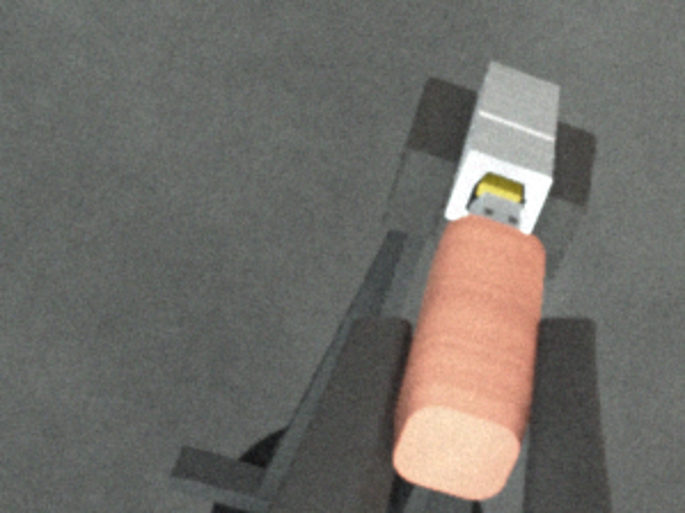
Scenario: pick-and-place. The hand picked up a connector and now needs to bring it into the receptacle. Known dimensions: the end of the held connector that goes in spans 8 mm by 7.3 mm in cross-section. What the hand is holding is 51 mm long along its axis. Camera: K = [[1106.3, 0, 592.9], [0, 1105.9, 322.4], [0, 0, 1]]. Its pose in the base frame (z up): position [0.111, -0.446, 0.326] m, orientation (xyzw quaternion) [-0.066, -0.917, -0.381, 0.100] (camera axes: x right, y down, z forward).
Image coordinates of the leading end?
(495, 217)
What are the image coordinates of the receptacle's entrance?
(498, 198)
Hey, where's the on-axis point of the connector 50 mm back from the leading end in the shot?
(457, 445)
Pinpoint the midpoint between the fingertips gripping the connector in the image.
(476, 344)
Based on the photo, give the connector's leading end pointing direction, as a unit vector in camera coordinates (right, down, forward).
[0.01, -0.56, 0.83]
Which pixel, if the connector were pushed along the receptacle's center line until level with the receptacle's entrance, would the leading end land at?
(498, 198)
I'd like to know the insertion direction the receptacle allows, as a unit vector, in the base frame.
[-0.23, 0.19, -0.95]
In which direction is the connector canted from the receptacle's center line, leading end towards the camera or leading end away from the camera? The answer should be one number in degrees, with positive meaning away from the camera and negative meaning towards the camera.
0
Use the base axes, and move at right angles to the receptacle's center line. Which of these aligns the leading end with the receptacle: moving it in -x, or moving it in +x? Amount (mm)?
0 mm
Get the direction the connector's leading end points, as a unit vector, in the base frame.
[-0.23, 0.19, -0.95]
